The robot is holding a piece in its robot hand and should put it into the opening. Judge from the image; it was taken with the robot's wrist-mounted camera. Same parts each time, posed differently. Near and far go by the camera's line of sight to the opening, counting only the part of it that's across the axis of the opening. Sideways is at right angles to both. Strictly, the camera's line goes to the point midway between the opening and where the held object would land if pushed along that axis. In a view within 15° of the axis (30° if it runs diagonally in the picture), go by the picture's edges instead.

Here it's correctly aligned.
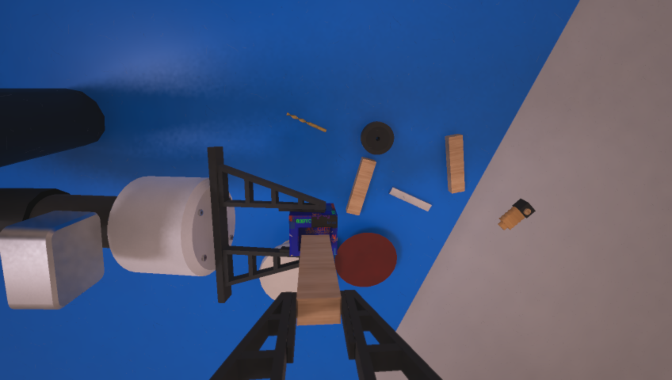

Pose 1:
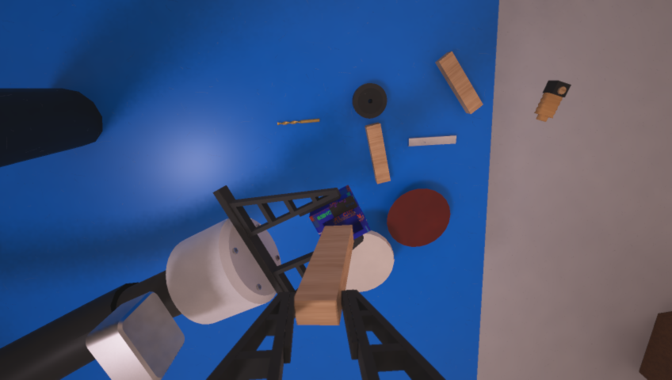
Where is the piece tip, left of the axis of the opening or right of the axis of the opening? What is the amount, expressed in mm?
3.5 mm left
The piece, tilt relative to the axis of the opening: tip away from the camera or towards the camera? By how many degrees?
3 deg towards
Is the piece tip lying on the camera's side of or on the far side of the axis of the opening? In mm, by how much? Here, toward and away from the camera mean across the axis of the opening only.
1.4 mm to the far side
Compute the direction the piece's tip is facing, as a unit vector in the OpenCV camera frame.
[0.13, -0.28, 0.95]
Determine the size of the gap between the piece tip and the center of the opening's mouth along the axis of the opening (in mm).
9.3

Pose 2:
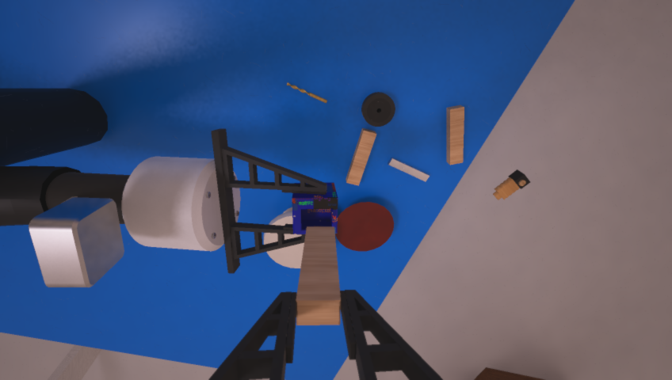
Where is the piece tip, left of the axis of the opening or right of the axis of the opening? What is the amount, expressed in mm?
1.9 mm right
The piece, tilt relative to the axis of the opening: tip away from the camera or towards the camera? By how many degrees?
4 deg away
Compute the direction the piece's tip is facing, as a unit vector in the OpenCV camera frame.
[-0.04, -0.27, 0.96]
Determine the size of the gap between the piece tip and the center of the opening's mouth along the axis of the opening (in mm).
25.0

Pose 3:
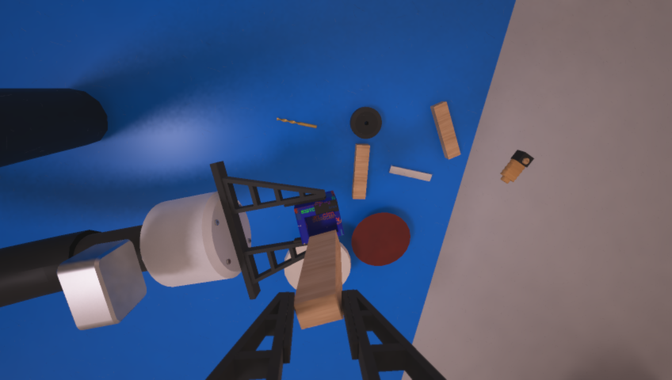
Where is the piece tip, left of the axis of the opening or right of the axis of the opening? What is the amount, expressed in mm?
0.9 mm right
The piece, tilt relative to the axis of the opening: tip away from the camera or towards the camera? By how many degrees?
0 deg
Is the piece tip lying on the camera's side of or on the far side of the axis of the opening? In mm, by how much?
2.4 mm to the far side
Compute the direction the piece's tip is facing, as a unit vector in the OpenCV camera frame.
[0.00, -0.20, 0.98]
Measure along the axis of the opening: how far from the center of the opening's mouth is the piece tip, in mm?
Hard to tell from this far: probably 17 to 42 mm. A closer look would help.

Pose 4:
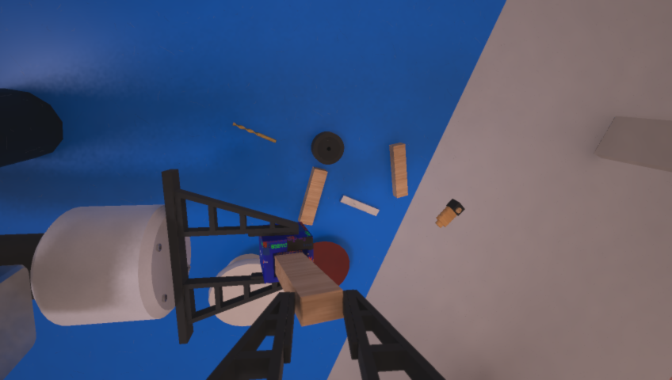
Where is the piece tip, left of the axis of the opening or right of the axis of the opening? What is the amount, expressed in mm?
1.3 mm left
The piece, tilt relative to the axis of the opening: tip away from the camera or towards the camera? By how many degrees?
9 deg away
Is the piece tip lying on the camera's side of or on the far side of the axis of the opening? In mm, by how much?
2.3 mm to the camera's side
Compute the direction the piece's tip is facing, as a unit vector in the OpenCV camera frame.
[-0.33, 0.00, 0.94]
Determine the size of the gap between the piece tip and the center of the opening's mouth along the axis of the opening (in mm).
2.1
